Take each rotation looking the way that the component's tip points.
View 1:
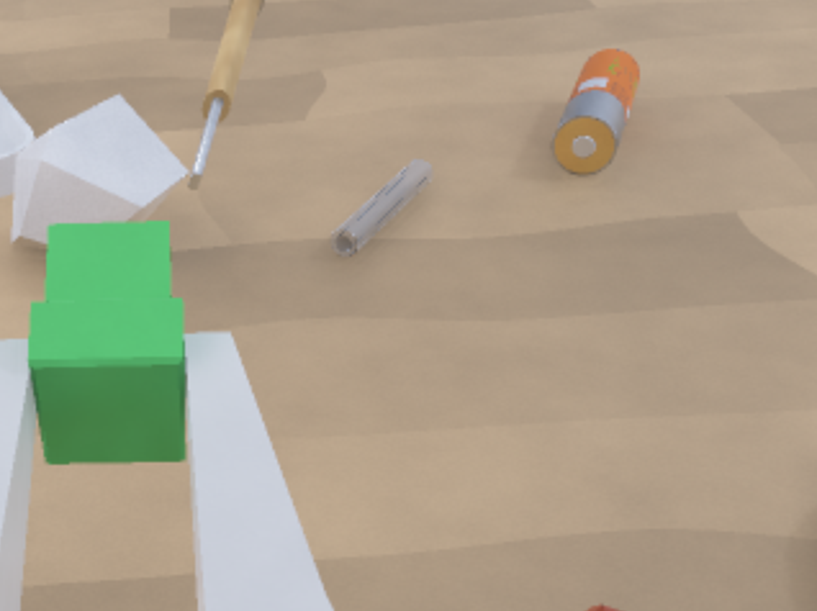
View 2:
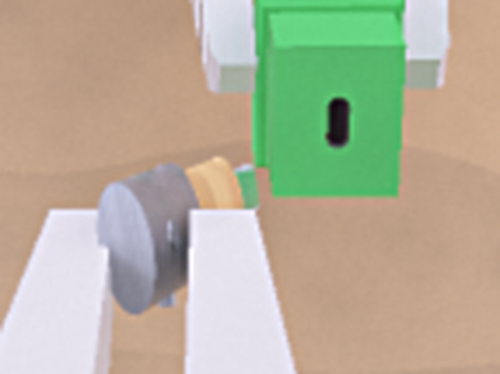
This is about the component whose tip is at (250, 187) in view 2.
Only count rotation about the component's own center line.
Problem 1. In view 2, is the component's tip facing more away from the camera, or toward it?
Away
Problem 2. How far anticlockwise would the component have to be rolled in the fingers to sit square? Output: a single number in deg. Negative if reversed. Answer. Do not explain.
-10
